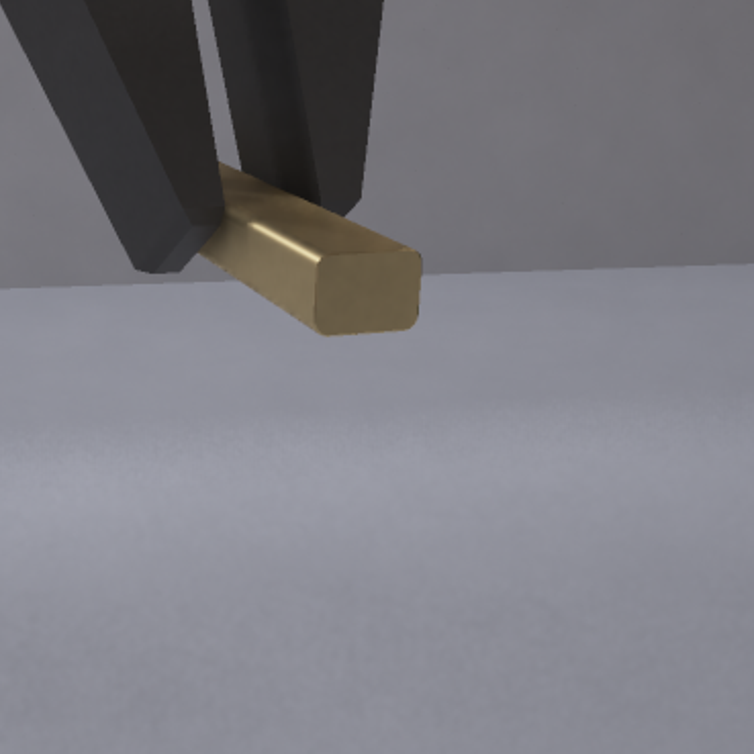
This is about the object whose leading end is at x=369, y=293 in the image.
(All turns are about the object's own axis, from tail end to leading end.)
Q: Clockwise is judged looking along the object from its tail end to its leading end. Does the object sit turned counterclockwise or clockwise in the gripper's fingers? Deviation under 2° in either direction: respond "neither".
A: neither
